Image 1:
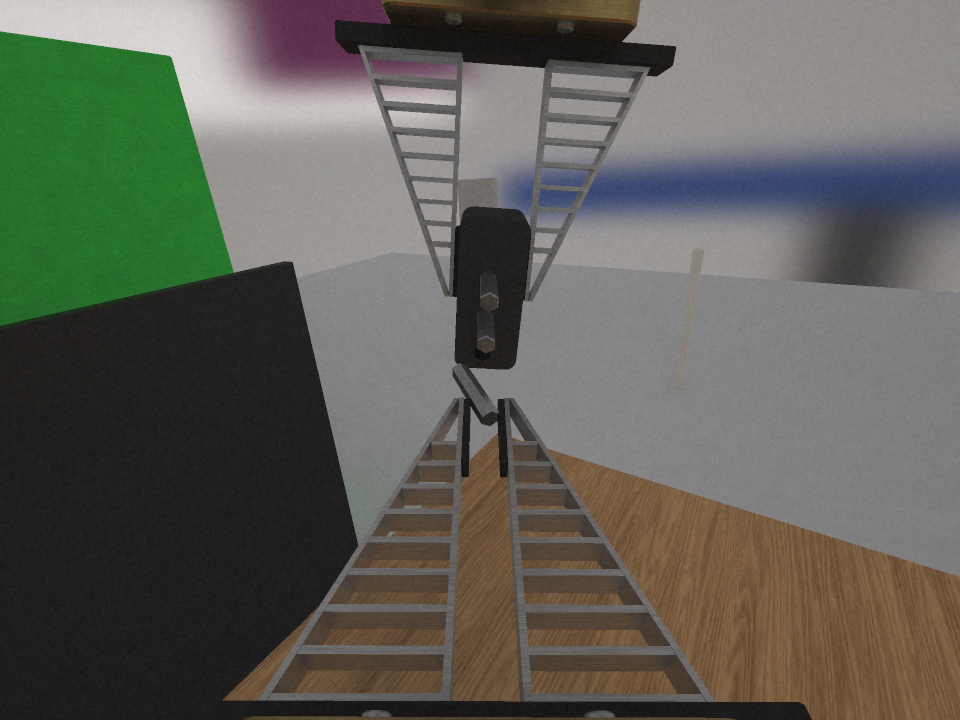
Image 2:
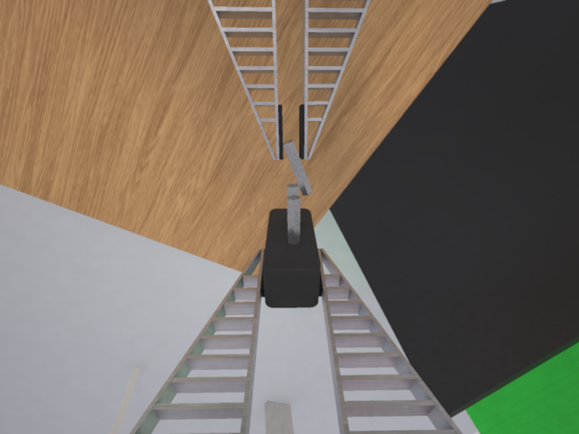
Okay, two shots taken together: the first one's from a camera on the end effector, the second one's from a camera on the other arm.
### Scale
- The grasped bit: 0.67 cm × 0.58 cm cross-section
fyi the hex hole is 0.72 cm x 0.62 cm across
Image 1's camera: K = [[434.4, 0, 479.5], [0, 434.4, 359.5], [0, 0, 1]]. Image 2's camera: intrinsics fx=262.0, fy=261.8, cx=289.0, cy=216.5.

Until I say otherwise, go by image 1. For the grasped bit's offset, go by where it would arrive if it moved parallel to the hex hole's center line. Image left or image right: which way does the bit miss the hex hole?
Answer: Image left
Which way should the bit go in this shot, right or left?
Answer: It should go right.
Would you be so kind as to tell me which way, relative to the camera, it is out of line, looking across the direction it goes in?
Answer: Away from the camera
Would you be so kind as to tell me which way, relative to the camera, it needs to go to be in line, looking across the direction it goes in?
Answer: Toward the camera
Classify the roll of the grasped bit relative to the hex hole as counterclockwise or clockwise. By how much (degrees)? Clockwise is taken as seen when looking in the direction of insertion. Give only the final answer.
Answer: Counterclockwise, 3°
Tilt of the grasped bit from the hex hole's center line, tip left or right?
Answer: Left
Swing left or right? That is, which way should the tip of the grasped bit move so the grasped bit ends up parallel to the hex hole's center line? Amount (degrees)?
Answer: Right, 21°
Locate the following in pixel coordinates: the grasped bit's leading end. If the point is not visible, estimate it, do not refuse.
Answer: (459, 370)
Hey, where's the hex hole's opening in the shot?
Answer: (482, 353)
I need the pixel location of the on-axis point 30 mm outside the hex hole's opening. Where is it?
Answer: (483, 394)
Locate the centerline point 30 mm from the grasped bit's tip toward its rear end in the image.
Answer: (489, 417)
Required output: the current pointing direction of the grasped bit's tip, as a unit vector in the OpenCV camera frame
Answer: [-0.36, -0.48, 0.80]
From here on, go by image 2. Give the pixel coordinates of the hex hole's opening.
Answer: (292, 213)
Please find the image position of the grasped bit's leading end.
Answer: (307, 193)
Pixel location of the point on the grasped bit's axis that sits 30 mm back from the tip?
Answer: (288, 143)
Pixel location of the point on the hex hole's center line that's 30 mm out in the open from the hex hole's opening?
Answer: (292, 163)
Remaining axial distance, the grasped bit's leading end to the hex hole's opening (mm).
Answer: 11.9 mm
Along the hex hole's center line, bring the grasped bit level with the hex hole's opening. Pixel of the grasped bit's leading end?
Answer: (307, 212)
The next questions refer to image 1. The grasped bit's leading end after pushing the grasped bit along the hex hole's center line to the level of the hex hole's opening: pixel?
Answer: (460, 355)
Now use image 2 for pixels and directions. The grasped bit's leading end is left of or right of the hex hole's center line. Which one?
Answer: Right
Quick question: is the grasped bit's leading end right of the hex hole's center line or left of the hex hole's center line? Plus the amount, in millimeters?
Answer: Right, 8.6 mm
